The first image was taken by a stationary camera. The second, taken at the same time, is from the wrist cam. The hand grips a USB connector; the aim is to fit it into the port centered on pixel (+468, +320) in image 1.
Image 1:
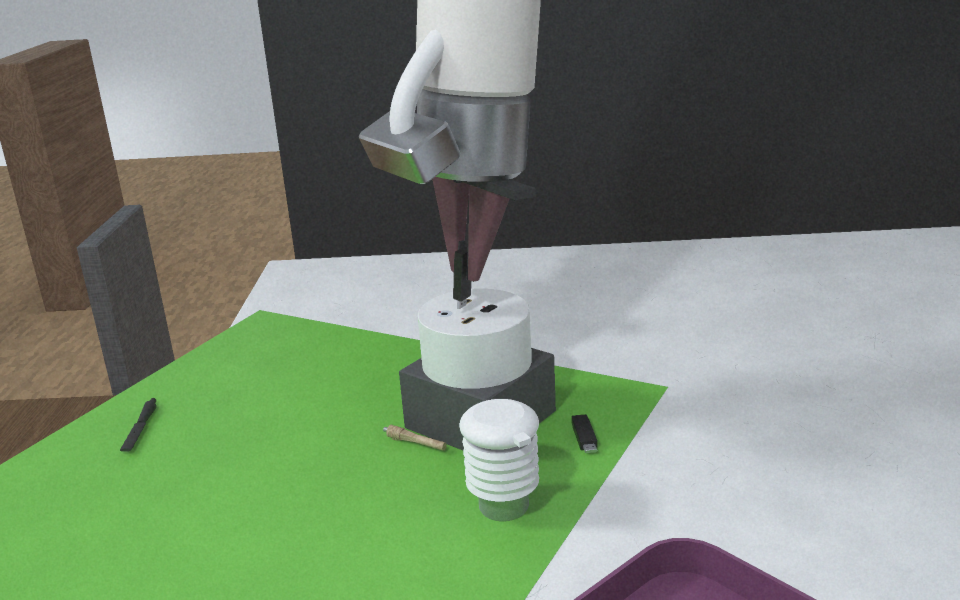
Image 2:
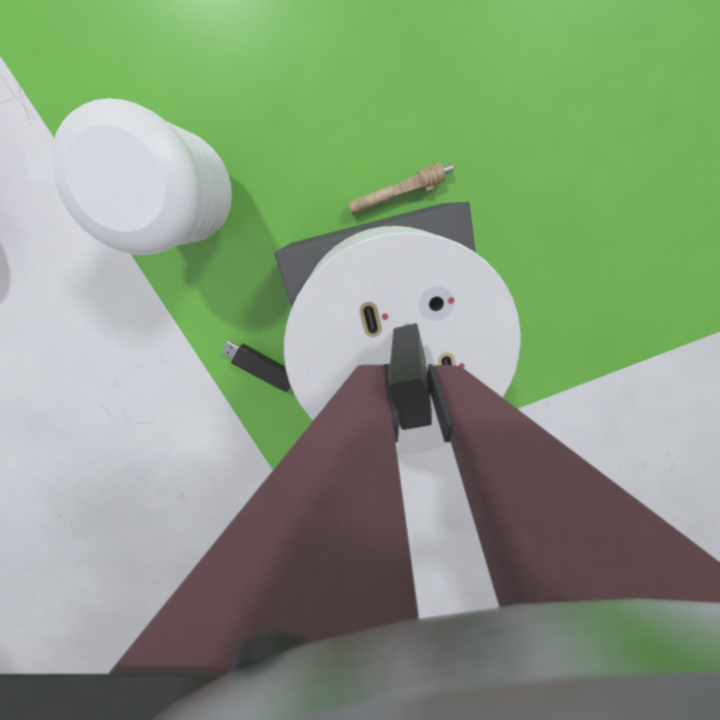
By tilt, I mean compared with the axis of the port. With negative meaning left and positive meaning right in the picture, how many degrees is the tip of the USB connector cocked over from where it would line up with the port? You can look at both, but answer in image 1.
-5°

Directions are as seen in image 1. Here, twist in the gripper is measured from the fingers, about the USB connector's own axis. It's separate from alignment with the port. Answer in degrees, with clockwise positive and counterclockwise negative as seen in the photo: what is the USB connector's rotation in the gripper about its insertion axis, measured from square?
-16°

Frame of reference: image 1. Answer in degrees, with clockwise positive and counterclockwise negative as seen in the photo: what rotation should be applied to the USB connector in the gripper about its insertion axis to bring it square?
+16°

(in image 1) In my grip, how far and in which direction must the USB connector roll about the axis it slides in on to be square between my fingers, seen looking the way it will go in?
16° clockwise

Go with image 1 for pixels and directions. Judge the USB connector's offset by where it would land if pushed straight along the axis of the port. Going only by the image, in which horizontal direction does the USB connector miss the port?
Leftward

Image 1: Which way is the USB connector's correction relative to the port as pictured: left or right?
Right

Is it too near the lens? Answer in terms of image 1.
No

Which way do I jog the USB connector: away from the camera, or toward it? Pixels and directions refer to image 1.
toward

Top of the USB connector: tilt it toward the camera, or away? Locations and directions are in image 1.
Away

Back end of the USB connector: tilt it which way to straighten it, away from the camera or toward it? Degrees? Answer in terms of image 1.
Away from the camera, 5°
